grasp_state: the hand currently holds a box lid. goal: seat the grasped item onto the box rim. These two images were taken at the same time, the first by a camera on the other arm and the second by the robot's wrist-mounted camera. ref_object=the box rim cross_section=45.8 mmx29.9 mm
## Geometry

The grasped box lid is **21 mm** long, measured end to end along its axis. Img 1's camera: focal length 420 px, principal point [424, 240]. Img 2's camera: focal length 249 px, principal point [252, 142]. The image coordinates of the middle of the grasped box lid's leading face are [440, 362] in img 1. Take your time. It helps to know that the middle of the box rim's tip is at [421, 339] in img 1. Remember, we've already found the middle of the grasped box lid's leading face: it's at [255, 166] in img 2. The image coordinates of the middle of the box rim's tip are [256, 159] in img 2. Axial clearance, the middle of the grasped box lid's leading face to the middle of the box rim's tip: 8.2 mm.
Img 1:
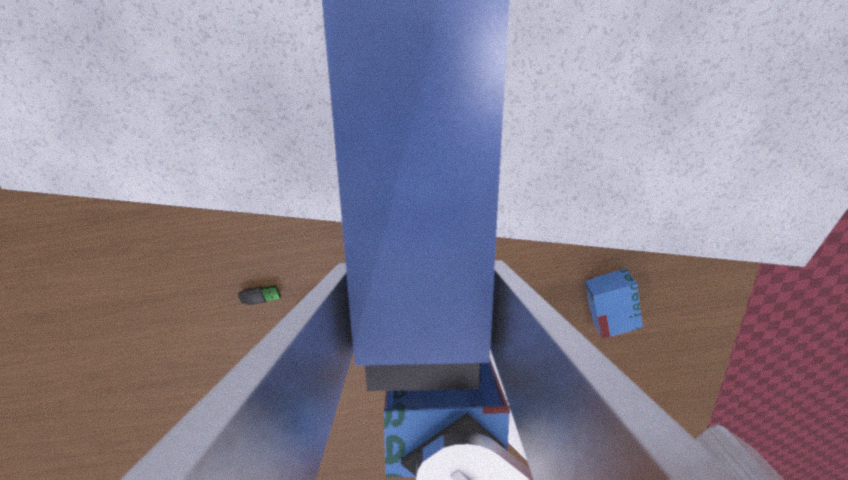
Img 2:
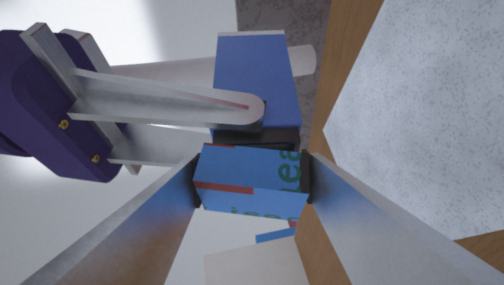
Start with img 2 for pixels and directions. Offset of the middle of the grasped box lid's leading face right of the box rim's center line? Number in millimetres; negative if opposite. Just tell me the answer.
-1
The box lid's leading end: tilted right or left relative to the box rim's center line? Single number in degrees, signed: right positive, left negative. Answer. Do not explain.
8.9
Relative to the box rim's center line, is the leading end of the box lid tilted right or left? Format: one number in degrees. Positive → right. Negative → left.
8.9
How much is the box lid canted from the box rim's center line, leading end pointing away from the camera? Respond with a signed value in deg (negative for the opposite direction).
-0.5
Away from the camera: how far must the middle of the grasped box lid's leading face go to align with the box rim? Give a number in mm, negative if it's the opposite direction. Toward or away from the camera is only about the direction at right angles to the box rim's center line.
6
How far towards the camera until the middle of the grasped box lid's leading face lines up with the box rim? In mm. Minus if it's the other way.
-6
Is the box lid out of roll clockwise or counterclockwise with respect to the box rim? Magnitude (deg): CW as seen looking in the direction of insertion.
clockwise, 1.4°
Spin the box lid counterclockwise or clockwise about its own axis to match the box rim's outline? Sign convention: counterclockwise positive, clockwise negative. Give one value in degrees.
1.4
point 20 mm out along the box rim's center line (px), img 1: [422, 389]
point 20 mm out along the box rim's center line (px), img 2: [258, 191]
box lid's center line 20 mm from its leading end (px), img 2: [250, 201]
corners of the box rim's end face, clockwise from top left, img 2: [212, 144], [301, 141], [294, 171], [219, 173]
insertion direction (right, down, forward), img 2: [-0.03, -0.79, 0.61]
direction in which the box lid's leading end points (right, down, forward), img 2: [0.13, -0.80, 0.59]
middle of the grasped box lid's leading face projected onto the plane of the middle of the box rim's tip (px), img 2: [254, 153]
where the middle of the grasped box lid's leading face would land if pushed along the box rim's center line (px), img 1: [440, 341]
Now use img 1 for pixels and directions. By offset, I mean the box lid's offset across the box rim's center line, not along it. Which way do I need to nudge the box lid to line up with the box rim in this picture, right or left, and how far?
Left, 6 mm
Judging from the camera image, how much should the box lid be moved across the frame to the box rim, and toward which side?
6 mm toward the left
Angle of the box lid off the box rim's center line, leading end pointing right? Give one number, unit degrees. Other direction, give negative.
0.5
